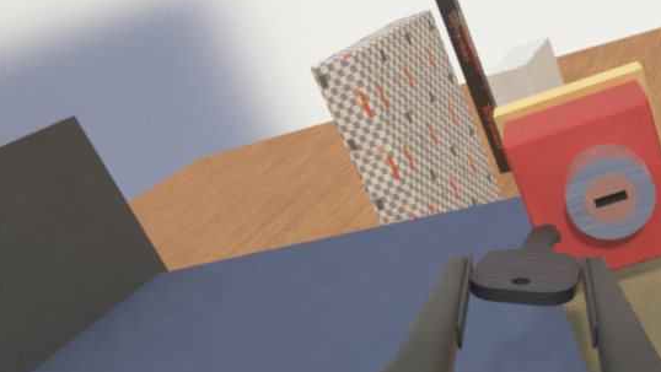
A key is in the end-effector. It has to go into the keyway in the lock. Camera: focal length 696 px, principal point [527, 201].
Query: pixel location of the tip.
[550, 228]
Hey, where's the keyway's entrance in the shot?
[610, 199]
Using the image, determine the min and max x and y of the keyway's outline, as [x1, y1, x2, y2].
[593, 189, 628, 208]
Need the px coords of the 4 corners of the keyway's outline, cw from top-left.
[593, 199], [625, 189], [628, 198], [596, 208]
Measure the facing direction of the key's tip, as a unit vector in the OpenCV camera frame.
[0.19, -0.29, 0.94]
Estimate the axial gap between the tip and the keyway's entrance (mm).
8.2
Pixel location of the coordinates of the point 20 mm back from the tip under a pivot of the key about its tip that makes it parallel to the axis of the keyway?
[552, 263]
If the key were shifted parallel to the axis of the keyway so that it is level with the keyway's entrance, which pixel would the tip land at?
[549, 216]
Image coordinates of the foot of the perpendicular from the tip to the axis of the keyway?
[614, 210]
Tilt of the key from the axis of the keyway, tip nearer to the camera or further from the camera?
further
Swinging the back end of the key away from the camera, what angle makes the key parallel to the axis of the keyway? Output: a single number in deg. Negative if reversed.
+7.6
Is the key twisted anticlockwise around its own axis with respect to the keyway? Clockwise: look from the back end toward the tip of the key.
no
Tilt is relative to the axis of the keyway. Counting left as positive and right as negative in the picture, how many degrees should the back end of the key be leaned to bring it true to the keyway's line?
-9.5°
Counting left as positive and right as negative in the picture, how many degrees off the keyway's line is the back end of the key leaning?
9.5°
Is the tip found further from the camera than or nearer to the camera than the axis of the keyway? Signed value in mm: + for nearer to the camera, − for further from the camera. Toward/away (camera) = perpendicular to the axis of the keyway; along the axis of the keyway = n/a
-1.9
